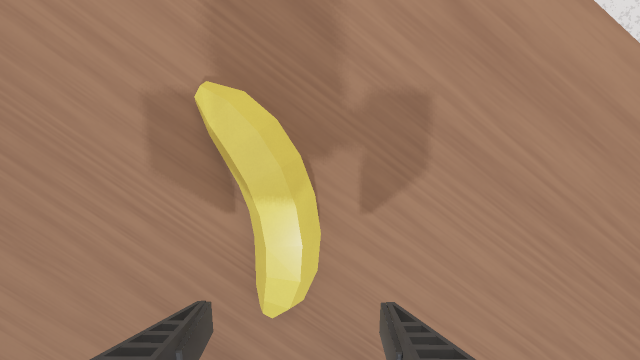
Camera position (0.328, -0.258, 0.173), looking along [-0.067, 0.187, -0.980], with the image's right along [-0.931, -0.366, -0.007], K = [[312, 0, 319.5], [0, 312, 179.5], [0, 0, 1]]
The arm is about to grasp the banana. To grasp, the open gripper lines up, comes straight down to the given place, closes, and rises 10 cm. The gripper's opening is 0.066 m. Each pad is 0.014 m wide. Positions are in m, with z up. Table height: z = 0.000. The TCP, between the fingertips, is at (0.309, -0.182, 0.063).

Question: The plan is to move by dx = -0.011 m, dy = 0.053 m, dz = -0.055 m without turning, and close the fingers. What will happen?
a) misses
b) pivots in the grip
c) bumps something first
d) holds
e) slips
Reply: a

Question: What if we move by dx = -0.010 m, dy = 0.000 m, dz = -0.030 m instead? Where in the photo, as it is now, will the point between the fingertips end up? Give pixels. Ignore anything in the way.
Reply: (320, 285)
